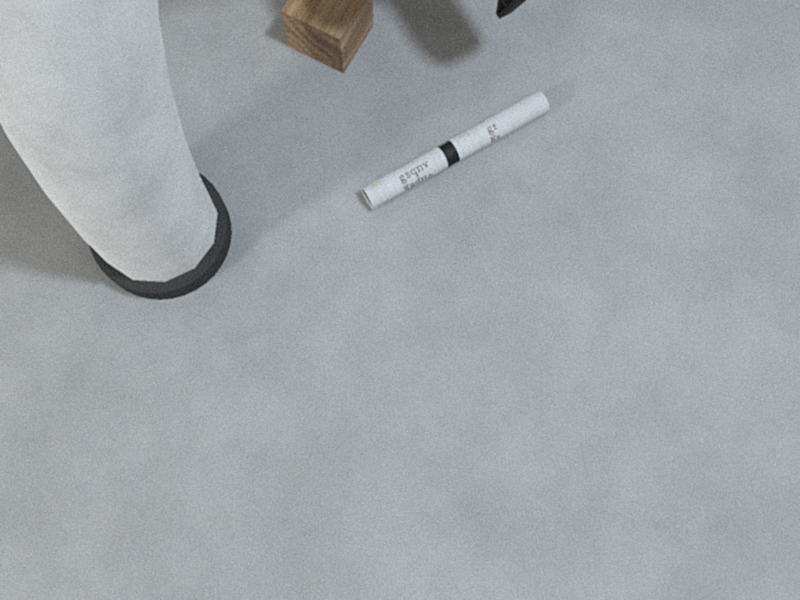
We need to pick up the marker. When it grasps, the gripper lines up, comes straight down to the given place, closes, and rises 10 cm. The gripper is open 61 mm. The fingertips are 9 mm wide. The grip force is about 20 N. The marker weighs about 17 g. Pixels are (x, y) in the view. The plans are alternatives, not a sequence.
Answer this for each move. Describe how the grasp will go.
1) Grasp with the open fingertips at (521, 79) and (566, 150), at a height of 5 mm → It's held firmly, and lifts cleanly.
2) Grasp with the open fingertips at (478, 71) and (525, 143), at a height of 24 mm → The fingers miss it, and close on air.
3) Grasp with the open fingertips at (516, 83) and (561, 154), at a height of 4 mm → It's held firmly, and lifts cleanly.
